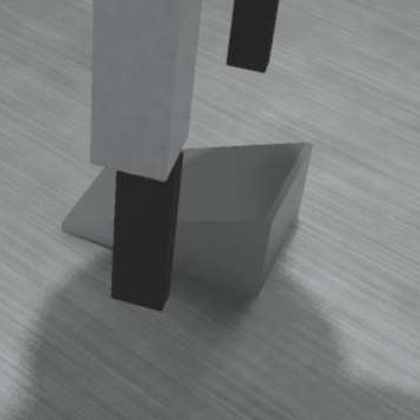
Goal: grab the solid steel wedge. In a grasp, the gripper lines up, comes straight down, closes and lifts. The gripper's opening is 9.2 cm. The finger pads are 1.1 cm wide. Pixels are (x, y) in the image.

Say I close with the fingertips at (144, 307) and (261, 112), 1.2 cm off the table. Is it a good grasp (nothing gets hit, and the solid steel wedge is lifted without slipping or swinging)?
Yes
